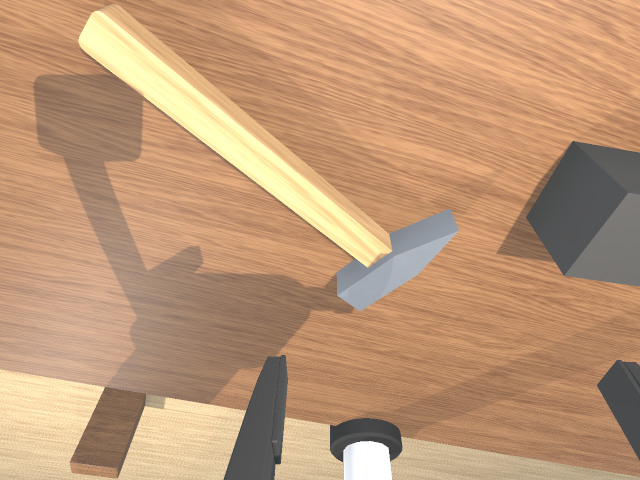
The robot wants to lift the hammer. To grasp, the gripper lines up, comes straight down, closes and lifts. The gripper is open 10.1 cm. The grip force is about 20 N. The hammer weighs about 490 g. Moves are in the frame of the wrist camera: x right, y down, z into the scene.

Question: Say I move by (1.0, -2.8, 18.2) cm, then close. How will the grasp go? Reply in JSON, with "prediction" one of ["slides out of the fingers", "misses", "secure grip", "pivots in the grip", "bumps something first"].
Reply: {"prediction": "secure grip"}
